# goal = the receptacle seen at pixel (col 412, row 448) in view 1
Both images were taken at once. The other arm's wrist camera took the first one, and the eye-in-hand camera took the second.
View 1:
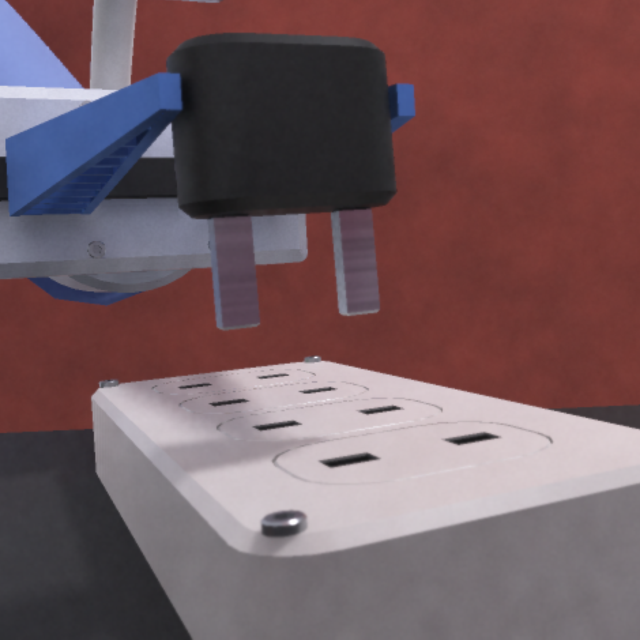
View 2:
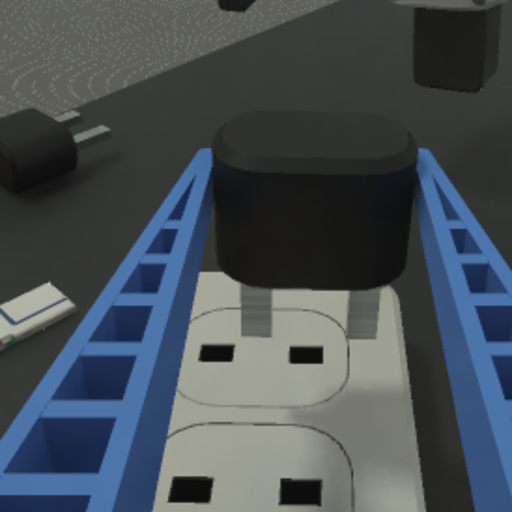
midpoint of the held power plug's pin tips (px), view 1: (301, 320)
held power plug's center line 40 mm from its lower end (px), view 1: (281, 90)
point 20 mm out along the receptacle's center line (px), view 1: (404, 325)
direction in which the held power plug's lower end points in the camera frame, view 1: [0.08, 1.00, 0.00]
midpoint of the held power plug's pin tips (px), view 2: (308, 333)
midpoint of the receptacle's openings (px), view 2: (261, 353)
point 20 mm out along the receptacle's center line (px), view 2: (259, 289)
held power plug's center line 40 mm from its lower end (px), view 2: (314, 168)
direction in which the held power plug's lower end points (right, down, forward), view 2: [-0.03, 0.87, 0.50]
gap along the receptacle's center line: 21 mm
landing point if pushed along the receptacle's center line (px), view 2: (308, 406)
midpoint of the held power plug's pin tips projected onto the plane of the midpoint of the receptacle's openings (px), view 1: (309, 444)
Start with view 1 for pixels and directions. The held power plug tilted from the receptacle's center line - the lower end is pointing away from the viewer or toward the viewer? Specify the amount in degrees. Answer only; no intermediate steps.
0°
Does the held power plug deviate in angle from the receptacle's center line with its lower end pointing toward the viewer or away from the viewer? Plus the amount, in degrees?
0°
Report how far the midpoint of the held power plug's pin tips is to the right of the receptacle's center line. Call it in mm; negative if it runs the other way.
-17
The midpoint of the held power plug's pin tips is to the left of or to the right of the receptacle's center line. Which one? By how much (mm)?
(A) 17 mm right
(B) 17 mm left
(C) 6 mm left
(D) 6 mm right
B
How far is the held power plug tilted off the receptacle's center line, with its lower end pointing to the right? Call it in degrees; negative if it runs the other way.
1
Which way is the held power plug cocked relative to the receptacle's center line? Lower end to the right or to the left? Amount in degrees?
right, 1°
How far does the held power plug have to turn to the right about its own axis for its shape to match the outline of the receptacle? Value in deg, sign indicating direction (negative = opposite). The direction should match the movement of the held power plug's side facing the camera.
-1
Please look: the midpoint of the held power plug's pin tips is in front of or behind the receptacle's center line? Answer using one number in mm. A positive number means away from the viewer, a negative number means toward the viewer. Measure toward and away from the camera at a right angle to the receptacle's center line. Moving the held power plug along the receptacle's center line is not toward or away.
11
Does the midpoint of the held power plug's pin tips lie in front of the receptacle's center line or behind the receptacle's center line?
behind
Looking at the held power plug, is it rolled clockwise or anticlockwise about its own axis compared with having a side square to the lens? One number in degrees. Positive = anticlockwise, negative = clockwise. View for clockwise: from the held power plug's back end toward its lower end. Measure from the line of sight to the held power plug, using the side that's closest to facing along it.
19
